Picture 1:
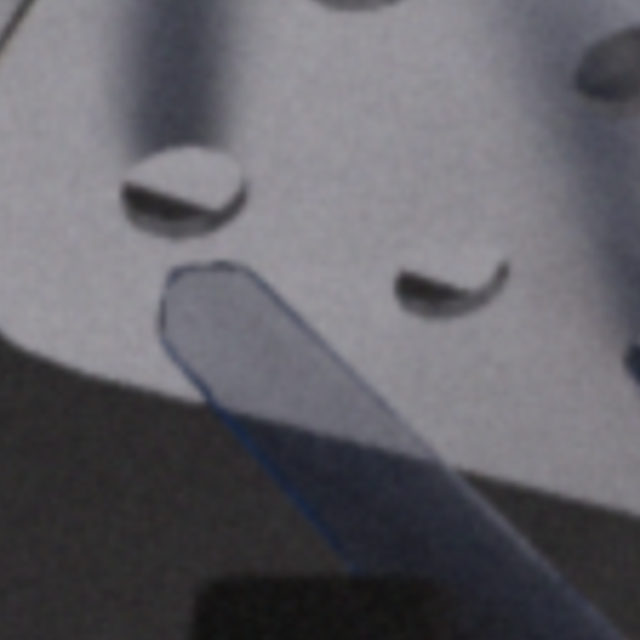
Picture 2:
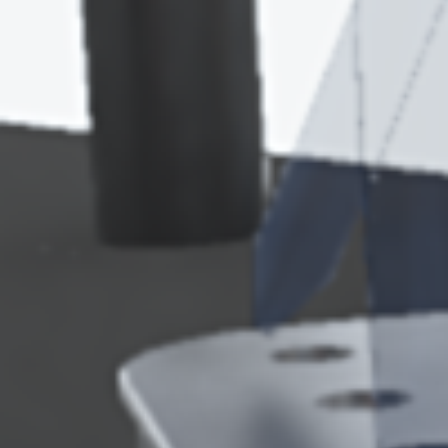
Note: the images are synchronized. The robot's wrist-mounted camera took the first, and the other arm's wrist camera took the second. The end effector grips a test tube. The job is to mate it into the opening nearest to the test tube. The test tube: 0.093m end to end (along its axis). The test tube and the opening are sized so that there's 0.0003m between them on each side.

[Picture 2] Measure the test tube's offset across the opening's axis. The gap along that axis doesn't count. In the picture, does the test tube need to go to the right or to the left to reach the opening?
It needs to go to the right.
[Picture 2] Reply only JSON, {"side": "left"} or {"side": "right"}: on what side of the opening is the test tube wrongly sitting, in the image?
{"side": "left"}
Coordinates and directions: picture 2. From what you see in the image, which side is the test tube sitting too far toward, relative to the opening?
The left
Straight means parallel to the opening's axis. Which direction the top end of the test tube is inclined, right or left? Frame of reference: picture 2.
It is inclined to the right.
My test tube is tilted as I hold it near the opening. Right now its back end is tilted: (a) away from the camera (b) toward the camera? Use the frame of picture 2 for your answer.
a
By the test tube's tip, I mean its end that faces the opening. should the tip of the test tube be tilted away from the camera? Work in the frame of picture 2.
yes
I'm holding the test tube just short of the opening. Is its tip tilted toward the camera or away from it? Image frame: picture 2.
Toward the camera.
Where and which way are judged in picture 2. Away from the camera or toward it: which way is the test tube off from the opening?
toward
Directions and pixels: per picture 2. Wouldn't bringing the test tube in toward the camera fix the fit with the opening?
No
